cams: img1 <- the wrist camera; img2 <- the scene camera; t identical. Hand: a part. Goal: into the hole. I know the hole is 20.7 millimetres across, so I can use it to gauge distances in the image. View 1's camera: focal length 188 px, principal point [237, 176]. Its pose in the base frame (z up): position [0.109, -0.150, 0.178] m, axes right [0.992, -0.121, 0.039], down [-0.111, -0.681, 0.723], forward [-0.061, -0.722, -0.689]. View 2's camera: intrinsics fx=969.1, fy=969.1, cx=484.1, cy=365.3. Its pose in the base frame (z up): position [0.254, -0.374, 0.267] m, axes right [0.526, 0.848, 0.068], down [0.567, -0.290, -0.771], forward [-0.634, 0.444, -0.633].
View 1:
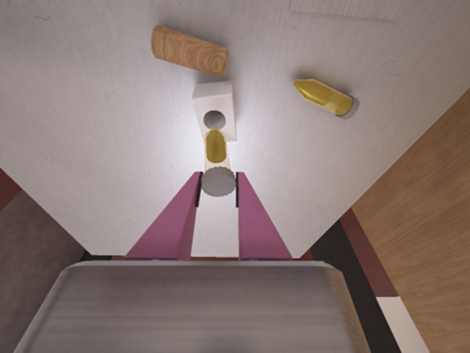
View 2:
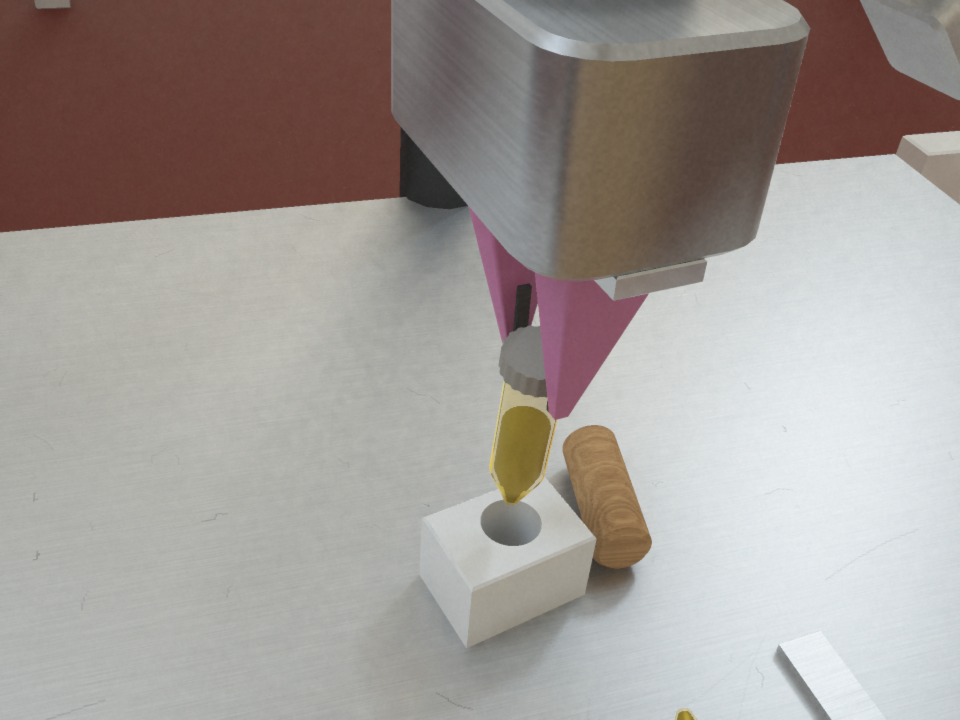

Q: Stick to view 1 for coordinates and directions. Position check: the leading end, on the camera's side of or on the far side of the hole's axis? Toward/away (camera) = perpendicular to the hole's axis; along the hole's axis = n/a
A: far side
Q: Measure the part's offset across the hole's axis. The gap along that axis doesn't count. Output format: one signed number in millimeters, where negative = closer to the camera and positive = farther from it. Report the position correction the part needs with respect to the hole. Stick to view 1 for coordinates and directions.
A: -1
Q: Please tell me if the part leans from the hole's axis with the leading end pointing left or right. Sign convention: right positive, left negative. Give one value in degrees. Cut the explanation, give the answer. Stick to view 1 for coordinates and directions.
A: -5
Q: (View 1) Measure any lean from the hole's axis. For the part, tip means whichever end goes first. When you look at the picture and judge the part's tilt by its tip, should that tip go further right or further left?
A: The tip should go further right.
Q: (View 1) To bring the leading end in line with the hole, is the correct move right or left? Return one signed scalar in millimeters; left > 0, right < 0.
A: 0
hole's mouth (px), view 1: [214, 120]
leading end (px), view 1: [214, 128]
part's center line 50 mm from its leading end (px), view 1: [217, 167]
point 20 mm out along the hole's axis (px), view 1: [213, 133]
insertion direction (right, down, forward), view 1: [-0.04, -0.72, 0.69]
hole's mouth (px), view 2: [511, 522]
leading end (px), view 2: [511, 500]
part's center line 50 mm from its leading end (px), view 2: [532, 394]
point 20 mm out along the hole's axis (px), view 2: [516, 480]
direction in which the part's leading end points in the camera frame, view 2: [-0.10, 0.71, 0.70]
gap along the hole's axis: 11 mm
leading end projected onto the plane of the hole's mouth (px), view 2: [508, 522]
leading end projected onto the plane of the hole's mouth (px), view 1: [214, 121]
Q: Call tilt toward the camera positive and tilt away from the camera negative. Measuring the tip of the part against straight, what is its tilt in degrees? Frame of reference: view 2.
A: -5°
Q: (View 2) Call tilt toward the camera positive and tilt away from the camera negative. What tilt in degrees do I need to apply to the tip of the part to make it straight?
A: +5°
